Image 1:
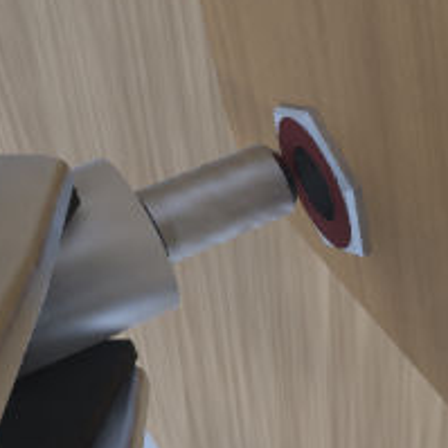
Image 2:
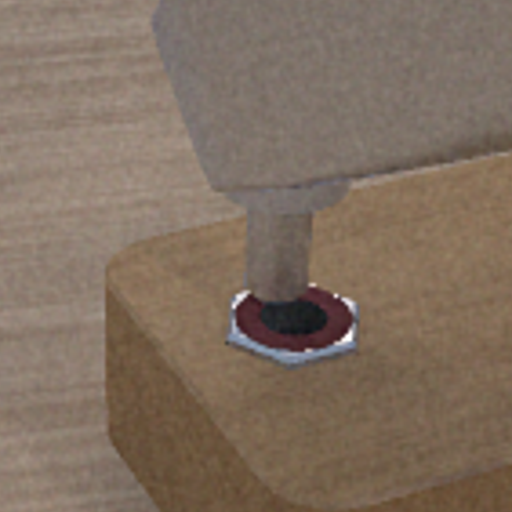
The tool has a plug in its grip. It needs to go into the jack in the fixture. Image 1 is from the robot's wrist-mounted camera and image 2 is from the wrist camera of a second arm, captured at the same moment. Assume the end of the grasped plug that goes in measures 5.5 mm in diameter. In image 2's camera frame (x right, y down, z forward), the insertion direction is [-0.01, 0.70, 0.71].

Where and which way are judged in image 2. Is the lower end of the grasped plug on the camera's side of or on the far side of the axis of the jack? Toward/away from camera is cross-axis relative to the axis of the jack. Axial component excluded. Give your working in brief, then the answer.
Image 2: leading end at (275, 292), jack at (293, 317)
Image 1: leading end at (284, 174), jack at (314, 183)
Let g be the gap along the axis, d the offset away from image 2's camera, and s the offset to the right in image 2
s ≈ -1.7 mm
In image 2 it looks 2.0 mm out along the axis: 0.84 g + 0.55 d = 2.0
In image 1 it looks -1.4 mm across the axis (down is positive): -0.95 d - 0.32 s = -1.4
Solving: g = 1.0 mm, d = 2.0 mm
So: far side
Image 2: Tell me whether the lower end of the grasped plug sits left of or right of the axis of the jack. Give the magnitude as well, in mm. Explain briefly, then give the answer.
Leading end at (275, 292), jack at (293, 317)
Gap along the axis ≈ 1.1 mm
Pushed straight in, it lands at (274, 303)
Its miss has a component of 19.9 px left
Scale that way ≈ 11.66 px/mm
Offset = 19.9 / 11.66 = 1.7 mm
So: left, 1.7 mm
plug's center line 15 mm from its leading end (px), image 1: (81, 257)
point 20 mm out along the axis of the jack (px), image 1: (35, 295)
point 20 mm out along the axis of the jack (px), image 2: (307, 99)
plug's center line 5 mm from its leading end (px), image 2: (278, 241)
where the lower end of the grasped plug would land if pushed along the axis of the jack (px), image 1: (297, 169)
